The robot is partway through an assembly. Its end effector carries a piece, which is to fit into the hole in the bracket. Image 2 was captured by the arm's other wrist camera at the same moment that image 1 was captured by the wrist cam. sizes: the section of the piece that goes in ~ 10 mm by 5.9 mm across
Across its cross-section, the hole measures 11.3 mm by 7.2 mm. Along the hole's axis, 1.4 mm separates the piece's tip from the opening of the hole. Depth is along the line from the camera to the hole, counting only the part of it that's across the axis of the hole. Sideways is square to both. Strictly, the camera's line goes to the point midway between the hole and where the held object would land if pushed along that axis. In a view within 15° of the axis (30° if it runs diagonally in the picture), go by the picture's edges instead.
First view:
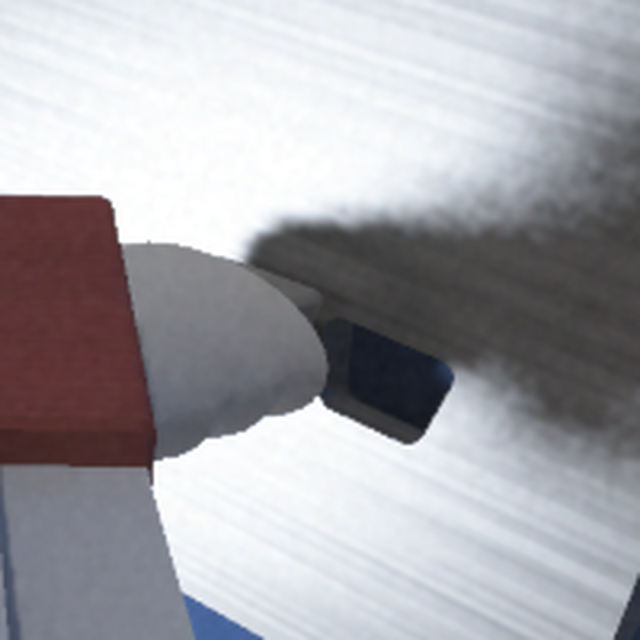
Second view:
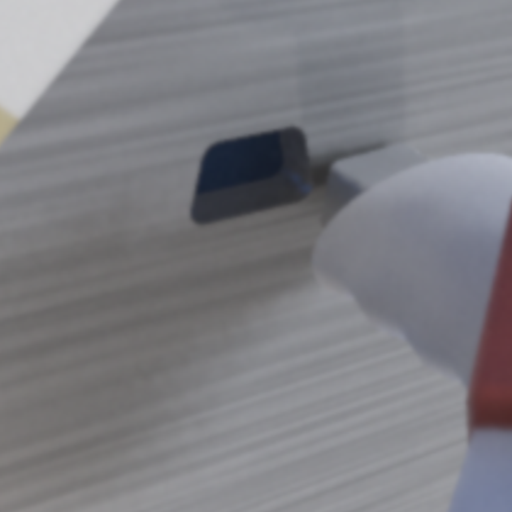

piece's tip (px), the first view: [264, 308]
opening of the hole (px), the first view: [378, 383]
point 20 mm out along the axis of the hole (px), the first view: [225, 429]
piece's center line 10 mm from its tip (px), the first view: [187, 331]
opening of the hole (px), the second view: [253, 174]
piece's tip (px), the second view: [368, 182]
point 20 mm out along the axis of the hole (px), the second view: [400, 296]
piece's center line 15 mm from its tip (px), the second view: [478, 259]
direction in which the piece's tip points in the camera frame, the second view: [-0.67, -0.49, 0.55]
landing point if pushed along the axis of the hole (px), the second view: [359, 175]
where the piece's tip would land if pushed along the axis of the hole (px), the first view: [274, 305]
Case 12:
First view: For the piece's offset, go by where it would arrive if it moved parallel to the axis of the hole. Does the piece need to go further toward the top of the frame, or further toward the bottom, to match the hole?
Further toward the bottom
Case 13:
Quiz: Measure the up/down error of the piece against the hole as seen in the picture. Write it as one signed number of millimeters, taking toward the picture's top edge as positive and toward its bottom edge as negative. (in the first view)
+7.7 mm
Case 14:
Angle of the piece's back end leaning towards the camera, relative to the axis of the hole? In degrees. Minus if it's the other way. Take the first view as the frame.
-2
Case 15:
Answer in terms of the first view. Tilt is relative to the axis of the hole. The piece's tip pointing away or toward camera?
toward
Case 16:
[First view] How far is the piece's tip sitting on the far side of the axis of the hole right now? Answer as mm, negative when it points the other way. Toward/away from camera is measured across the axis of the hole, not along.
7.1
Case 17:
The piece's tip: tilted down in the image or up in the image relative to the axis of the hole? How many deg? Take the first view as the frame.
up, 3°
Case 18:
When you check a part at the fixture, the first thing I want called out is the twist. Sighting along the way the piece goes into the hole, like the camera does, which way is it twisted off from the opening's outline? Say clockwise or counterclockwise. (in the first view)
counterclockwise
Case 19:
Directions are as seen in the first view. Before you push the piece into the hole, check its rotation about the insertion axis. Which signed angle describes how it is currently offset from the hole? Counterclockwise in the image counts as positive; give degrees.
+3°
